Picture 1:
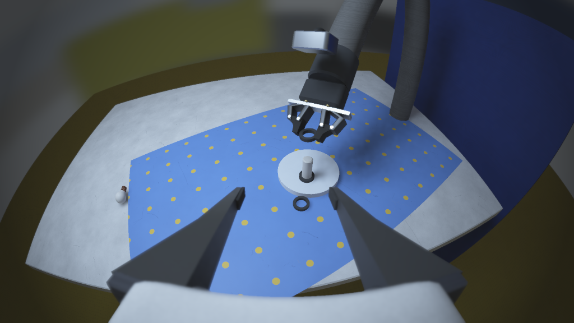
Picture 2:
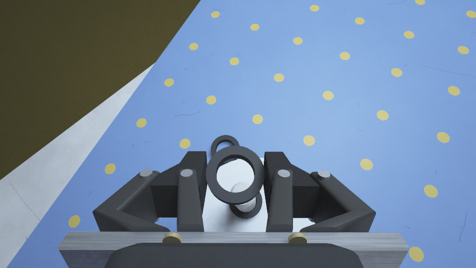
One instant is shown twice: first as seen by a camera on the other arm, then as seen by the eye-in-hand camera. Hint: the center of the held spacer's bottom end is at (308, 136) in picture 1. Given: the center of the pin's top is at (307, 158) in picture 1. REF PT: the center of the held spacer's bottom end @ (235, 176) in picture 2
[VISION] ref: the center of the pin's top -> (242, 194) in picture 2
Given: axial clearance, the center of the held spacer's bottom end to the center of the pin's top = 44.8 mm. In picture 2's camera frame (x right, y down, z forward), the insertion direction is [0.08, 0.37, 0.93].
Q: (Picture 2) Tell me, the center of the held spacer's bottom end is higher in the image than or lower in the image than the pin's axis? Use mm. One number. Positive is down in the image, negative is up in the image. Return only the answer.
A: -2.3
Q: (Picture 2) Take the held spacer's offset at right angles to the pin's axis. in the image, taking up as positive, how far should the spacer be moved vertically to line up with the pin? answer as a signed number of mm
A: -2.3 mm
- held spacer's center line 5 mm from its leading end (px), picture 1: (308, 133)
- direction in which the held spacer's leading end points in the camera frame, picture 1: [0.13, 0.72, 0.69]
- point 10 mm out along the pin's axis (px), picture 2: (241, 191)
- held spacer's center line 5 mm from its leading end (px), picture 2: (235, 173)
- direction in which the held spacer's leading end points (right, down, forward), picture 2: [-0.01, 0.43, 0.90]
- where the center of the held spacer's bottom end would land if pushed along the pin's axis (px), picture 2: (241, 190)
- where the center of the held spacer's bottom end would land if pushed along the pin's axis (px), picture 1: (307, 159)
